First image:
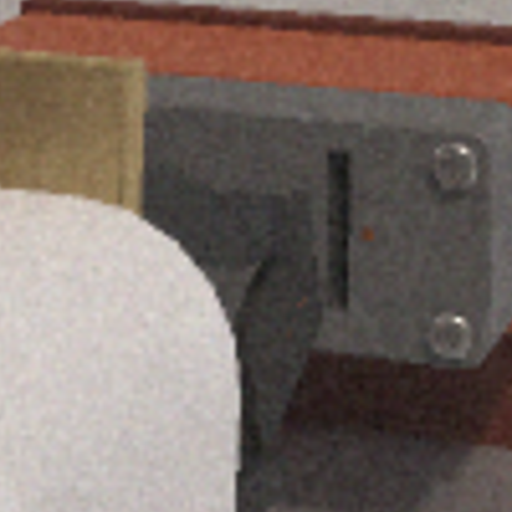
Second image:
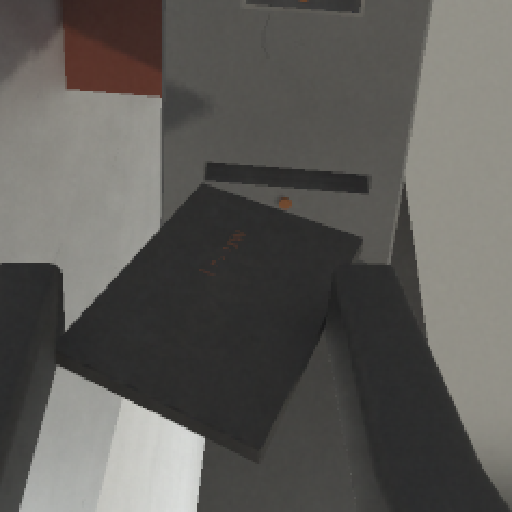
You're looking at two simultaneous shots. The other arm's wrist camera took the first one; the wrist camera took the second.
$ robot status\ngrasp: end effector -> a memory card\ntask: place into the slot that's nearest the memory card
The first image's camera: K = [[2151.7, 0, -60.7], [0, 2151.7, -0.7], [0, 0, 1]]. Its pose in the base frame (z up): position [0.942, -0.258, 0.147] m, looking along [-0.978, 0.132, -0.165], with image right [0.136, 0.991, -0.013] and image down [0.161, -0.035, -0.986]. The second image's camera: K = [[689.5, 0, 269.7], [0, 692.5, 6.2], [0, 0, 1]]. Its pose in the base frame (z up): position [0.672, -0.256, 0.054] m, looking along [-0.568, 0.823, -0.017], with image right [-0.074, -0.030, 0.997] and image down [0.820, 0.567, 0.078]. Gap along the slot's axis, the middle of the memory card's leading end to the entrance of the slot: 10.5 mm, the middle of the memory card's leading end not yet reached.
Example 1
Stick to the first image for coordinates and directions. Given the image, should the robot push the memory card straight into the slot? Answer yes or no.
No. Tilt the memory card's back end 22 deg up in the image, pivoting on its leading end. Move the memory card 1.4 mm right and 1.0 mm up in the image. Then slide it straight in.
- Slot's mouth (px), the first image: (338, 231)
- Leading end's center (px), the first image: (309, 254)
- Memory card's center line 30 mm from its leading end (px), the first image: (252, 384)
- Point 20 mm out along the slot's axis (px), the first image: (300, 265)
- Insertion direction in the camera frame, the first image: [0.44, -0.15, 0.88]
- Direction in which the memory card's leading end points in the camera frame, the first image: [0.40, -0.51, 0.77]
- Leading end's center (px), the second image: (279, 214)
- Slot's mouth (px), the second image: (287, 178)
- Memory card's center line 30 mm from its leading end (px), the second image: (159, 387)
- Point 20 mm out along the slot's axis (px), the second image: (283, 273)
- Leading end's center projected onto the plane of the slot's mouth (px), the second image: (281, 169)
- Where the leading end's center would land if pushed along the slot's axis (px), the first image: (329, 236)
